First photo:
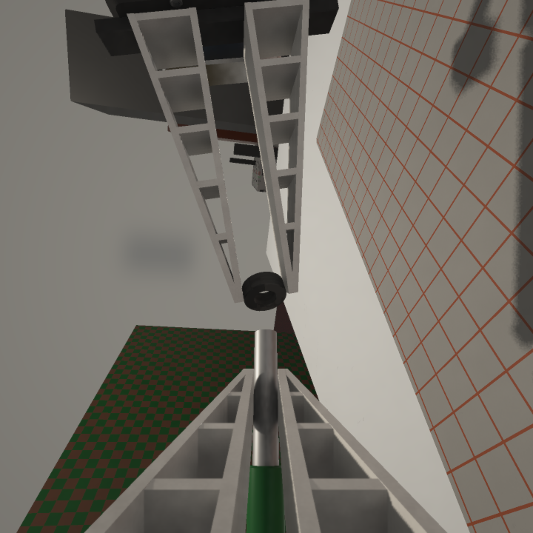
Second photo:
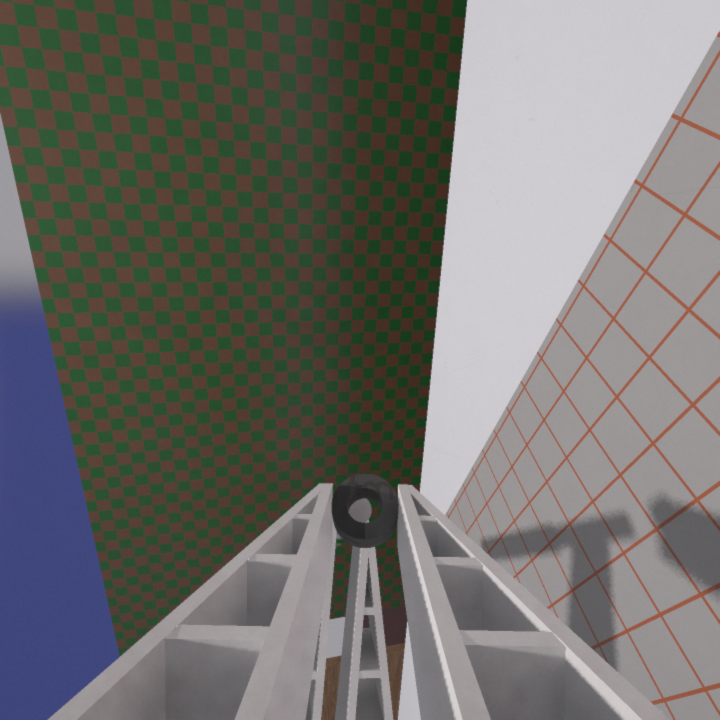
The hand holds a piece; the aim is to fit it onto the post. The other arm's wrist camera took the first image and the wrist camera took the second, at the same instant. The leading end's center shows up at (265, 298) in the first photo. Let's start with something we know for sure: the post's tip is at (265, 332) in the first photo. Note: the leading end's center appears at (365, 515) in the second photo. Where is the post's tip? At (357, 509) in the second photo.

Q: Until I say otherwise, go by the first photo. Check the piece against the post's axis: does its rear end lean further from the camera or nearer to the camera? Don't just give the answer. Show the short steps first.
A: Leading end at (265, 298)
10 mm back along its center line: (261, 281)
If it were straight, that would be at (265, 278)
The difference has a component of 2.4 px further from the camera
At about 0.97 px/mm, that's 2.4 / 0.97 = 2.5 mm
Its rear end leans asin(2.5 / 10) = 14° that way, so its leading end points nearer to the camera
Final answer: Further
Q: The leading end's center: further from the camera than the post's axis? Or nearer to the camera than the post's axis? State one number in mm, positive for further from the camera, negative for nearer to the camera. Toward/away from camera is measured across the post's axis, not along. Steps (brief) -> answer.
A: The first photo: leading end at (265, 298), post at (265, 332)
The second photo: leading end at (365, 515), post at (357, 509)
Let g be the gap along the axis, d the offset away from the first photo's camera, and s the offset to the right in the first photo
s ≈ 0.0 mm
In the first photo it looks 15.0 mm out along the axis: 0.95 g - 0.3 d = 15.0
In the second photo it looks 0.7 mm out along the axis: 0.22 g + 0.67 d + 0.71 s = 0.7
Solving: g = 14.6 mm, d = -3.8 mm
Final answer: -3.8
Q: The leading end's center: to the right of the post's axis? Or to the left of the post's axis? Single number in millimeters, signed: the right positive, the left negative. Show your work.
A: Leading end at (265, 298), post at (265, 332)
Gap along the axis ≈ 14.5 mm
Pushed straight on, it lands at (265, 330)
Its miss has a component of 0.1 px to the left
Scale that way ≈ 2.34 px/mm
Offset = 0.1 / 2.34 = 0.0 mm
Final answer: 0.0
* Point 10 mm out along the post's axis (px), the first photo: (265, 310)
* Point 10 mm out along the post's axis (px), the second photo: (362, 504)
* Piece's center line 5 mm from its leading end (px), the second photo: (365, 508)
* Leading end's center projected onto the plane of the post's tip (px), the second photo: (357, 521)
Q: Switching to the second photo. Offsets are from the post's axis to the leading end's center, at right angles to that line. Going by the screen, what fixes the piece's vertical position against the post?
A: Bring it higher
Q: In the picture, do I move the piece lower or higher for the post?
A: Move it higher in the picture.
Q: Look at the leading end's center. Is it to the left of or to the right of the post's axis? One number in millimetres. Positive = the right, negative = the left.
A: -0.1
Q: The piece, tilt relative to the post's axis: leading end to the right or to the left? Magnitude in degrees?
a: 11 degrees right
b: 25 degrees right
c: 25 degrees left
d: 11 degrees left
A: a
